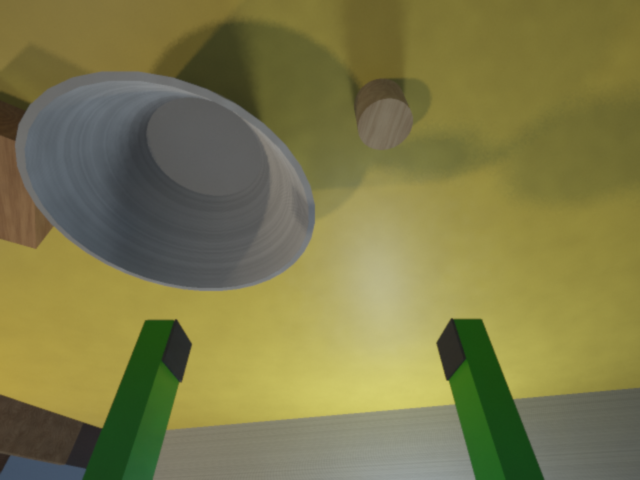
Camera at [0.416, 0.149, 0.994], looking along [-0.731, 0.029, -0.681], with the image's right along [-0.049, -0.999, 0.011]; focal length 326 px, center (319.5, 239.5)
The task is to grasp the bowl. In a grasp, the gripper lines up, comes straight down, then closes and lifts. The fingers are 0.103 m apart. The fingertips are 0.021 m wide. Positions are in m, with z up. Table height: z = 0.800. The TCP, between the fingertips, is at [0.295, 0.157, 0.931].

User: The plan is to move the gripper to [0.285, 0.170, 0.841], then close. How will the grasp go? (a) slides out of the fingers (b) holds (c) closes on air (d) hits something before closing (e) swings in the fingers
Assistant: e

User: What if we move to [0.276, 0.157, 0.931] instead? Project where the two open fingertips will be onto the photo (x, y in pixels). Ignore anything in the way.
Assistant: [201, 353] and [432, 351]

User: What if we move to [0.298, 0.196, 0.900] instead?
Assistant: [117, 270] and [340, 269]

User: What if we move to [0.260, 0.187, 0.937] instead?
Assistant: [143, 380] and [363, 379]

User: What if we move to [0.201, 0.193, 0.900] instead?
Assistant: [193, 357] and [345, 356]

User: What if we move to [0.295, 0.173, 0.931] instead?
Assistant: [145, 333] and [402, 332]

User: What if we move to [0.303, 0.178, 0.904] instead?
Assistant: [147, 268] and [380, 268]
